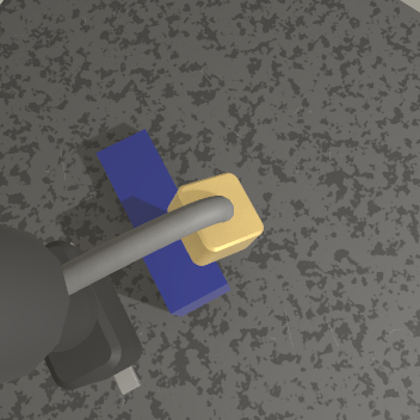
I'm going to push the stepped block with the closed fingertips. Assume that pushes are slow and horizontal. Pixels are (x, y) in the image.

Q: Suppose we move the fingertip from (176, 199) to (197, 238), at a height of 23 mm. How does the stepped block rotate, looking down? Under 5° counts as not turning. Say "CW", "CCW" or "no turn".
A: CW
